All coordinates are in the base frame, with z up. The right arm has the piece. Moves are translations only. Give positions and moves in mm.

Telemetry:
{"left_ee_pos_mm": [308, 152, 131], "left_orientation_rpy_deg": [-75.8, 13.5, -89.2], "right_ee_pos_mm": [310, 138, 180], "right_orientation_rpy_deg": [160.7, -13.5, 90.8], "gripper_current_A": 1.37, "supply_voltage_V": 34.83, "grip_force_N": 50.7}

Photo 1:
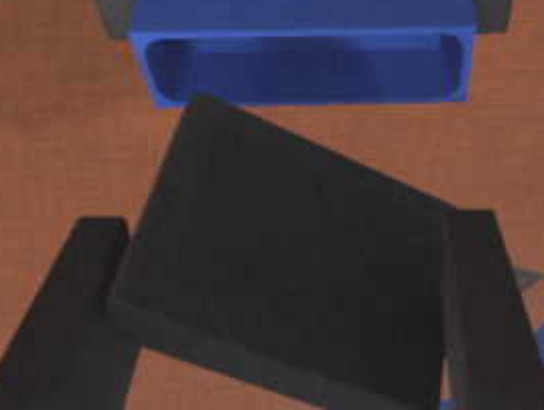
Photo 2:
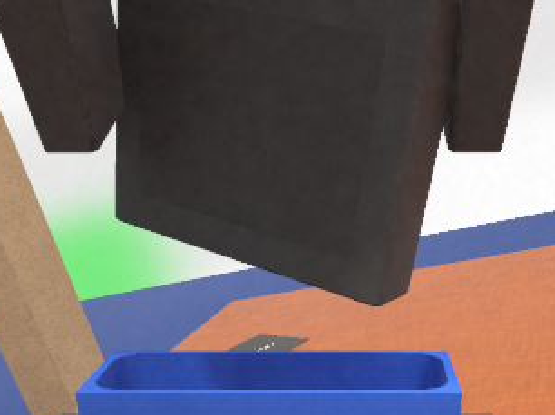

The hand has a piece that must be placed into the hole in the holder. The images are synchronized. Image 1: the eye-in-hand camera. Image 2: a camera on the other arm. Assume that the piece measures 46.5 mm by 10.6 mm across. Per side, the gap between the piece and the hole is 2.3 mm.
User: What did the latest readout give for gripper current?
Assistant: 1.37 A
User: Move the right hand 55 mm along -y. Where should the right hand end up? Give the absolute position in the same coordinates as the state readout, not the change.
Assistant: [310, 83, 180]
